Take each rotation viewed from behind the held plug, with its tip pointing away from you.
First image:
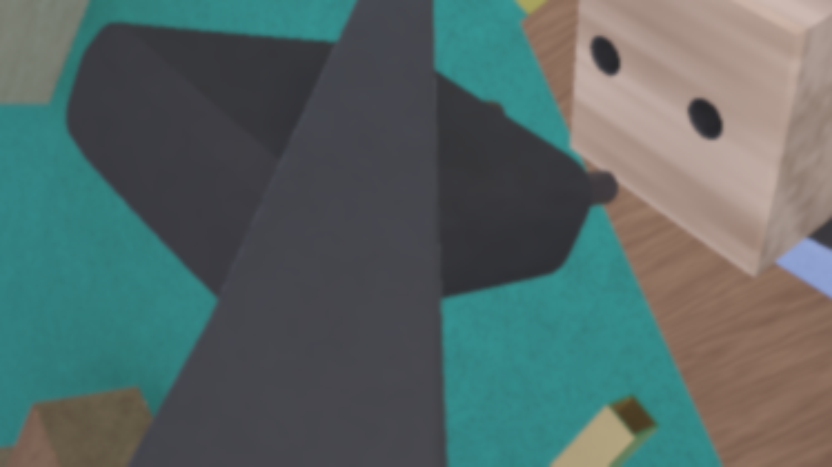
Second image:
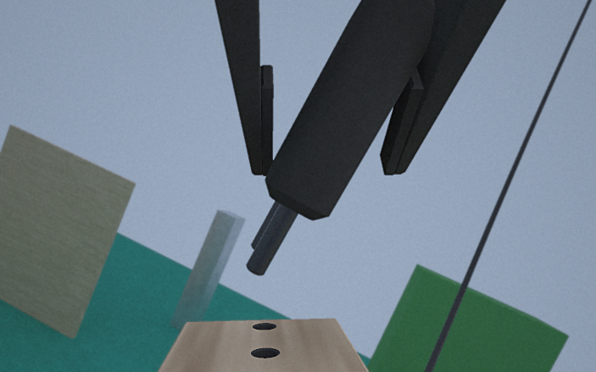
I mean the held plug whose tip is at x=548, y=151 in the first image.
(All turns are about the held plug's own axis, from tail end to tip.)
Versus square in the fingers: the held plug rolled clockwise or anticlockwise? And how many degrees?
2° clockwise
